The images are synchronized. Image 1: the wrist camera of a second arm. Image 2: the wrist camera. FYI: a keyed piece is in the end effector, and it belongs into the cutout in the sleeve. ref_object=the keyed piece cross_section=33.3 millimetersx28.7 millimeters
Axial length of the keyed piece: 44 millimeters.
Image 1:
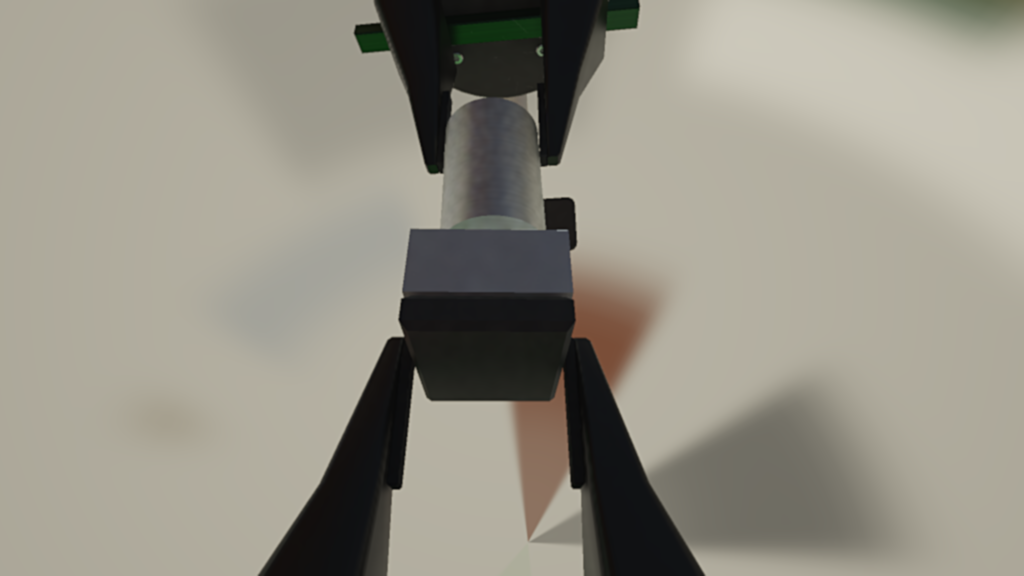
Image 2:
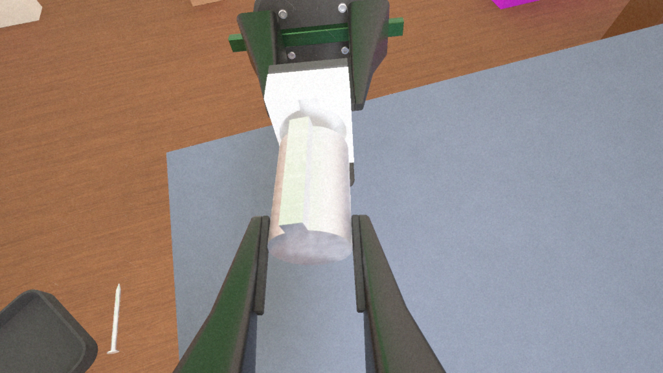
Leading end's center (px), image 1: (493, 250)
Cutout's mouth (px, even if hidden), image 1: (490, 282)
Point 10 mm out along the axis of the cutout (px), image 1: (491, 250)
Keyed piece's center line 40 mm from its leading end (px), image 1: (492, 145)
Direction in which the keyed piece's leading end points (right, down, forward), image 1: [0.03, 0.85, -0.52]
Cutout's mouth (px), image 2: (314, 134)
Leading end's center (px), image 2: (314, 151)
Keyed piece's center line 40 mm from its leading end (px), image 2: (310, 238)
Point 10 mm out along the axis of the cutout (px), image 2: (313, 151)
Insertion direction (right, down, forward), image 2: [-0.03, -0.82, 0.57]
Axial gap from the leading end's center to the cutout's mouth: 11.6 mm
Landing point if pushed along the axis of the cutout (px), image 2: (314, 131)
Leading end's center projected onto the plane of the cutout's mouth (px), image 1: (492, 287)
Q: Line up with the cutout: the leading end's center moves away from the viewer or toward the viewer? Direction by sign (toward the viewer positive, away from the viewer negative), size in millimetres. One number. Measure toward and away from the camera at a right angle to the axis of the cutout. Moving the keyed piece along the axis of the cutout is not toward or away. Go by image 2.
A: -2.3
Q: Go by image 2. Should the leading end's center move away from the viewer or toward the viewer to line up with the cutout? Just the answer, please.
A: Away
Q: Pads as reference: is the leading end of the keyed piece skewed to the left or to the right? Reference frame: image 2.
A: Right
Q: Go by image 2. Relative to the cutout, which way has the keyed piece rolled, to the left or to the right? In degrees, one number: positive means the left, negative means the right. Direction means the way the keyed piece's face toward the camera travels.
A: 9
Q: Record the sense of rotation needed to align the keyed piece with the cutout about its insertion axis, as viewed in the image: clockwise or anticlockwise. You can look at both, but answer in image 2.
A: clockwise
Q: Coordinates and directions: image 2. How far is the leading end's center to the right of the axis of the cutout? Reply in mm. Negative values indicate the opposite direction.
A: 0.1
